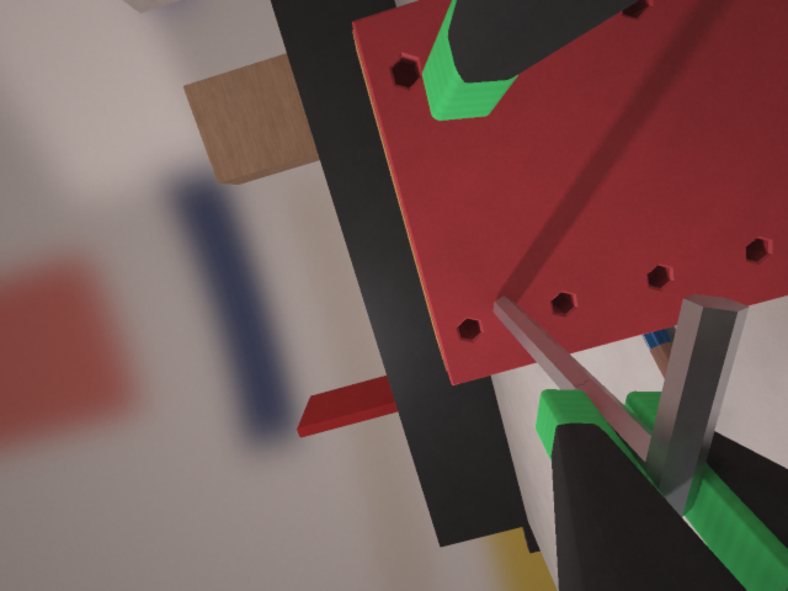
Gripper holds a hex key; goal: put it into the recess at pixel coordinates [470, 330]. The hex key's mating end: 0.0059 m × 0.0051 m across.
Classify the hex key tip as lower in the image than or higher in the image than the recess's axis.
higher
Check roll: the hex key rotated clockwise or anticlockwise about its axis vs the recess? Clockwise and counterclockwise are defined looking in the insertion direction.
clockwise
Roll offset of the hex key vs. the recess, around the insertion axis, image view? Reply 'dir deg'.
cw 17
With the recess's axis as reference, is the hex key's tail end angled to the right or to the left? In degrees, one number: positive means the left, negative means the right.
-2
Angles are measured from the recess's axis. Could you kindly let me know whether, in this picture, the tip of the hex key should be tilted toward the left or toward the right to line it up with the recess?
The tip should be tilted toward the right.
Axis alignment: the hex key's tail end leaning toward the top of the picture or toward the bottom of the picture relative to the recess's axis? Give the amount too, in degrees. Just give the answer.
up, 1°
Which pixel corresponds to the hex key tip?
(502, 306)
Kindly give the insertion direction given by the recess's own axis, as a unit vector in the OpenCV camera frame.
[-0.04, -0.33, 0.94]
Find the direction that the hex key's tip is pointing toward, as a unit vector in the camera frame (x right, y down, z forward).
[-0.08, -0.30, 0.95]
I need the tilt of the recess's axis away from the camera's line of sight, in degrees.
26°
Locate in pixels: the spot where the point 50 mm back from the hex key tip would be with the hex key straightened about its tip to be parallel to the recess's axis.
(589, 417)
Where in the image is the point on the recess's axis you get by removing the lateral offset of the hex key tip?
(470, 330)
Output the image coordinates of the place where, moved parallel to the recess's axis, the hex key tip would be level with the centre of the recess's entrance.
(502, 305)
